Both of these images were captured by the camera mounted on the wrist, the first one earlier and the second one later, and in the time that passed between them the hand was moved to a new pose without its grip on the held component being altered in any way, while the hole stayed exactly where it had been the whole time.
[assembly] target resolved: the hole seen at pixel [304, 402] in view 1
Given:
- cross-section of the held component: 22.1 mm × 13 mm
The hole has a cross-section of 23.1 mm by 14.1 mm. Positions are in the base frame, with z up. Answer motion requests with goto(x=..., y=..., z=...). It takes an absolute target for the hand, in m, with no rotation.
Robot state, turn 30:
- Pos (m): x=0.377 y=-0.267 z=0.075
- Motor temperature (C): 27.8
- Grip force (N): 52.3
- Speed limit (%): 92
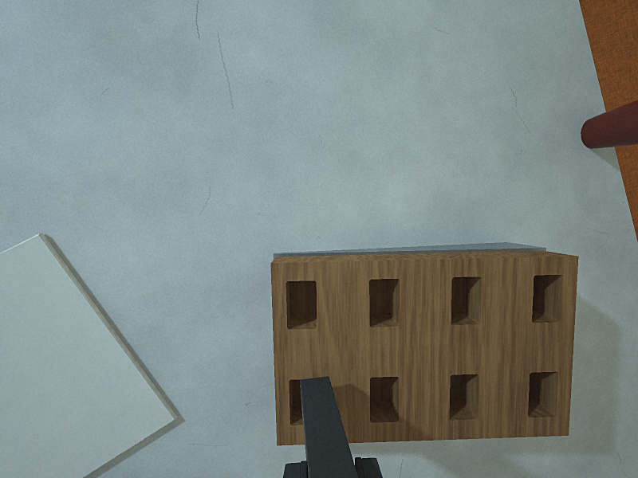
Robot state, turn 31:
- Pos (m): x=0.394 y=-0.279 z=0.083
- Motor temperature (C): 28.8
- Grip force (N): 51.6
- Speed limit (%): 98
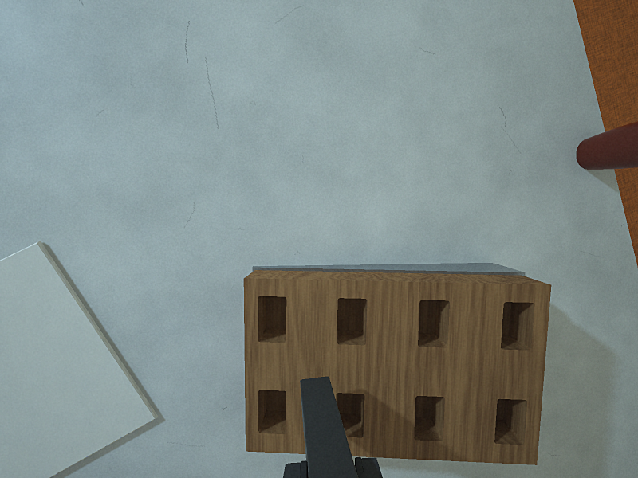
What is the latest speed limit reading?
98%
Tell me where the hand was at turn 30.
x=0.377 y=-0.267 z=0.075
